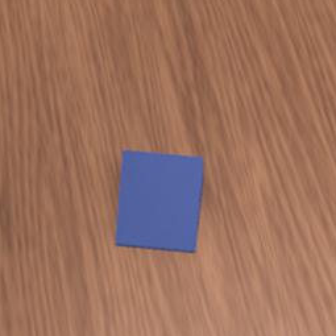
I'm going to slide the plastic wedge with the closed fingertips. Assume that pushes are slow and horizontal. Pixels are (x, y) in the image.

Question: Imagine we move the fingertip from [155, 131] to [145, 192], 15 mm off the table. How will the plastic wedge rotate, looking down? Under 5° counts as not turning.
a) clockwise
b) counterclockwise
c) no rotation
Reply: b

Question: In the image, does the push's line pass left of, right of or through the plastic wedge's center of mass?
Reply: Left of it

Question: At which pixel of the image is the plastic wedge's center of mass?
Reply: [161, 195]

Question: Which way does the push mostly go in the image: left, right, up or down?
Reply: down
